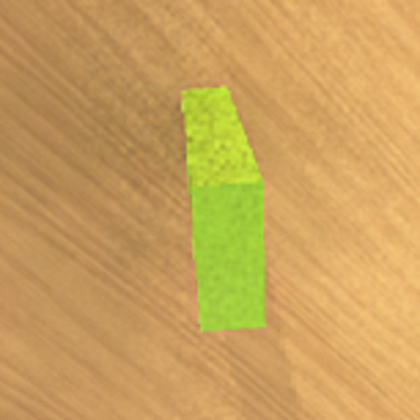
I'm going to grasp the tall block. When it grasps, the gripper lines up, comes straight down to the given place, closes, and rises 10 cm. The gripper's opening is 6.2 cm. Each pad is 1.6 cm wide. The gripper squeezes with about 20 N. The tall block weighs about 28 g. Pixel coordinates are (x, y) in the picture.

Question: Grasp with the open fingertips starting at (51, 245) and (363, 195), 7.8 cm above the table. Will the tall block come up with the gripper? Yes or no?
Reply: Yes
